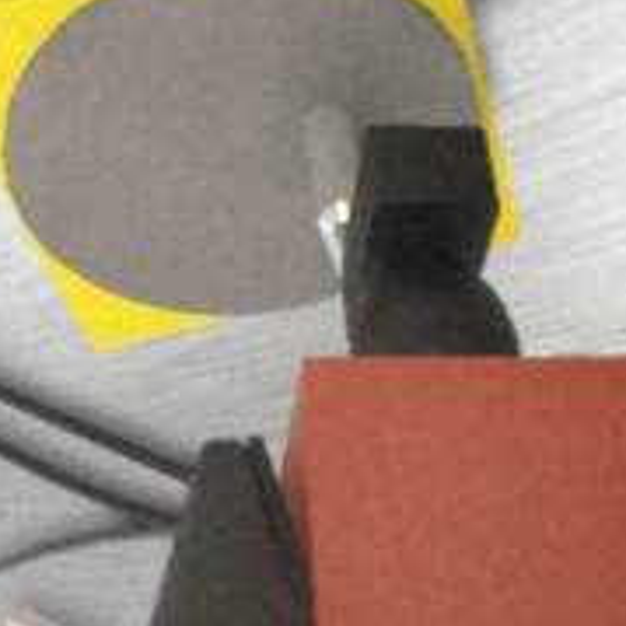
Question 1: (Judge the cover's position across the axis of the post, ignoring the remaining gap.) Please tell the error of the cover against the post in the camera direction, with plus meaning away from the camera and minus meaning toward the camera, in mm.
-11.0 mm

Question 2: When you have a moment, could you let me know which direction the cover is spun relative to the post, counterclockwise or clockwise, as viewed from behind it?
Clockwise

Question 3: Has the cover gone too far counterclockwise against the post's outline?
No

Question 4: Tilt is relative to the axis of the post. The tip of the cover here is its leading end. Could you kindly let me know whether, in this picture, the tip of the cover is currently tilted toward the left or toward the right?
The tip is tilted toward the right.

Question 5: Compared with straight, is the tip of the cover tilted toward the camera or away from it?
The tip is tilted 2.9° toward the camera.

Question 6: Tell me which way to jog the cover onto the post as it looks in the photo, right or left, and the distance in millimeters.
Left, 7.7 millimeters

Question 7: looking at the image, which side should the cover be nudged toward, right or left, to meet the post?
left
